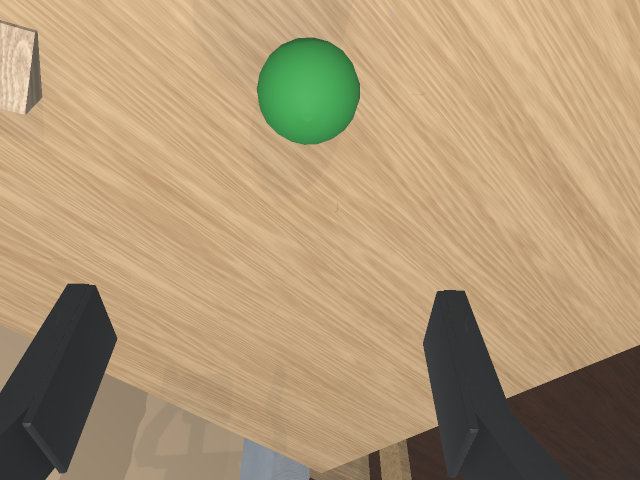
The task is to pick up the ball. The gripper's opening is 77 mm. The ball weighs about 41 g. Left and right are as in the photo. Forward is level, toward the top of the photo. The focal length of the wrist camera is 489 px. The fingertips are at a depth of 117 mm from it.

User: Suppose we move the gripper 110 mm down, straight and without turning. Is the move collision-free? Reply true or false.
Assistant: true

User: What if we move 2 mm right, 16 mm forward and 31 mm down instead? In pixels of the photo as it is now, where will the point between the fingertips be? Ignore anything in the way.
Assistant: (280, 184)

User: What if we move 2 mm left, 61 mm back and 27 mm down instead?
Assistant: (280, 364)

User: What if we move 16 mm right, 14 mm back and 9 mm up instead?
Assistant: (334, 382)

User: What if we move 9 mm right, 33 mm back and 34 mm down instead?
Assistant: (309, 300)

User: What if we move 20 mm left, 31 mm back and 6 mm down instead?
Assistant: (208, 367)

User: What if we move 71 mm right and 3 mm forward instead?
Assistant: (571, 306)
